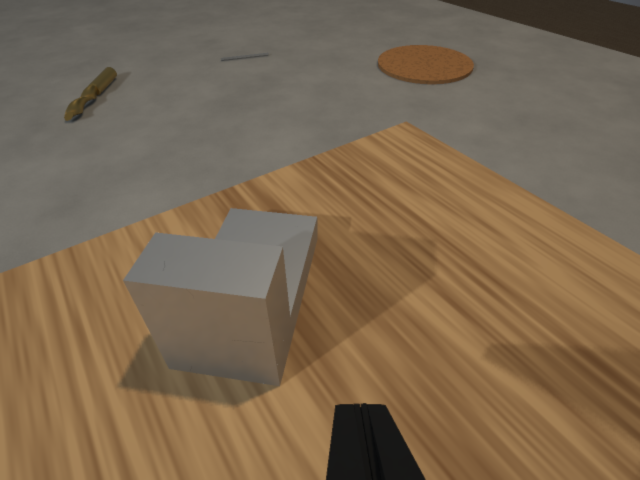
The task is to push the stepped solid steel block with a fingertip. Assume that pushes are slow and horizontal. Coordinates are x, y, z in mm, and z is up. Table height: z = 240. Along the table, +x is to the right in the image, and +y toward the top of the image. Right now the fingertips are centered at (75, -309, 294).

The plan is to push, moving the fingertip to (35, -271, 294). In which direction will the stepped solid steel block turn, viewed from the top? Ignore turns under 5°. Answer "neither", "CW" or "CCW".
neither

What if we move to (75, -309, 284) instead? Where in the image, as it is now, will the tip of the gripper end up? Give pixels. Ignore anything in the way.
(358, 423)

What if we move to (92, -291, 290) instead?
(405, 359)
